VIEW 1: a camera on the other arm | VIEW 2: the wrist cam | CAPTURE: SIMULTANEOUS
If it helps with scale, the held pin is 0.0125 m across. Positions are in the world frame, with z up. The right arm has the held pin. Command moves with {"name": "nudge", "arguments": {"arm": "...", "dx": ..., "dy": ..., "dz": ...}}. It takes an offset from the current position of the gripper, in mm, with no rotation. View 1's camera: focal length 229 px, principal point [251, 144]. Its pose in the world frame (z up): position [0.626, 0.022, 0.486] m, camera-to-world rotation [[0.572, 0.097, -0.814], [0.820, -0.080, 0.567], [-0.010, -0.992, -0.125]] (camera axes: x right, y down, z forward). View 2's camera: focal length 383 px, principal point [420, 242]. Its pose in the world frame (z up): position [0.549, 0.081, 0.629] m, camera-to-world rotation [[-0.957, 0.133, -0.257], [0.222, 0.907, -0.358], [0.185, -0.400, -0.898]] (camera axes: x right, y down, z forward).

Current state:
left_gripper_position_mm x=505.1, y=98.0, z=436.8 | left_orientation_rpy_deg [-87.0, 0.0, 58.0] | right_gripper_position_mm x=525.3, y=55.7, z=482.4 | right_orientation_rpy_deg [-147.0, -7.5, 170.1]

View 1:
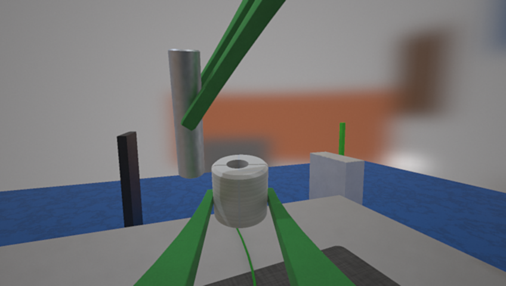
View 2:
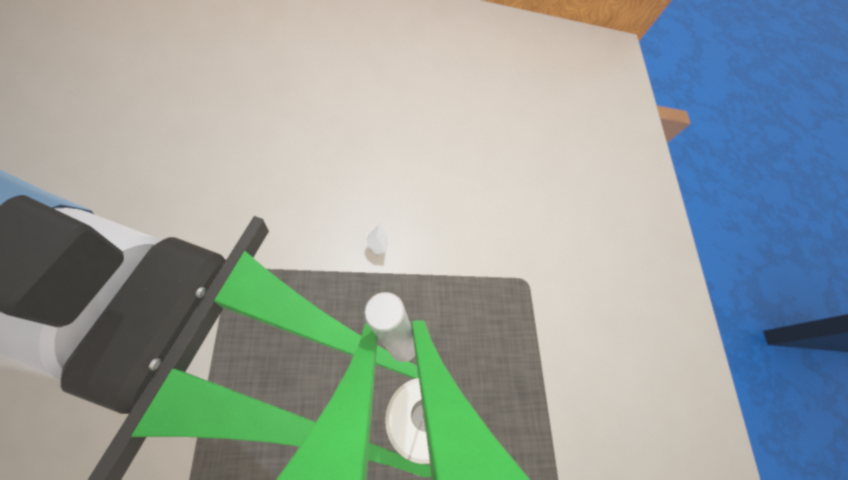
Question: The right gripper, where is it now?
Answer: x=525.3, y=55.7, z=482.4

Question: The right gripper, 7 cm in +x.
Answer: {"name": "nudge", "arguments": {"arm": "right", "dx": 70.0, "dy": 0.0, "dz": 0.0}}

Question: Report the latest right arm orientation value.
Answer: [-147.0, -7.5, 170.1]
